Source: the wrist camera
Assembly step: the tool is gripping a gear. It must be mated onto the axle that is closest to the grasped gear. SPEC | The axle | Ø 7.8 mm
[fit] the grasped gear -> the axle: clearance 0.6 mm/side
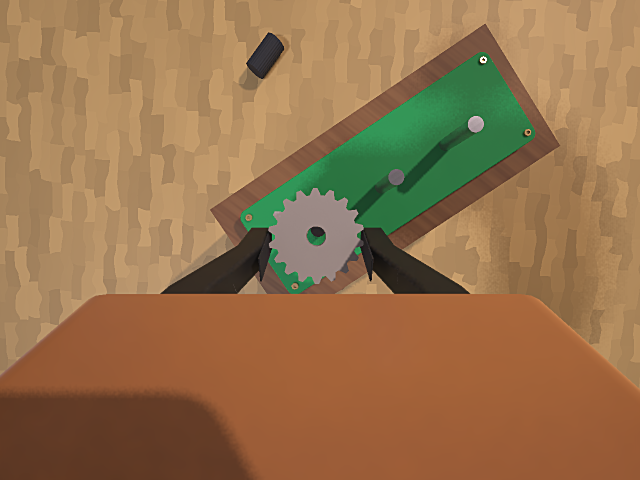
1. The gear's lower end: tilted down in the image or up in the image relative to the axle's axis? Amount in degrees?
0°
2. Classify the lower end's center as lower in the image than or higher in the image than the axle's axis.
lower
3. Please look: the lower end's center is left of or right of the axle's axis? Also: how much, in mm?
left, 1 mm
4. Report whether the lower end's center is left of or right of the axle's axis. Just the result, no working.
left
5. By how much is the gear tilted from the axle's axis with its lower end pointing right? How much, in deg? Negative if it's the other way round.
0
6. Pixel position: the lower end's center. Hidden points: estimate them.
(316, 235)
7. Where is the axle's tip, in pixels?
(318, 229)
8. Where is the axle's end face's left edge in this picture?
(310, 229)
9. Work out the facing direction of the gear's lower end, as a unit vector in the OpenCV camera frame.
[0.00, -0.05, 1.00]
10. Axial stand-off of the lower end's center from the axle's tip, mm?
Hard to tell from nearly end-on: roughly 0 to 7 mm. A side view would help.
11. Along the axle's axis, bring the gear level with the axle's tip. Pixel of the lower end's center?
(316, 235)
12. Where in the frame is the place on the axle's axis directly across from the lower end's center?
(318, 229)
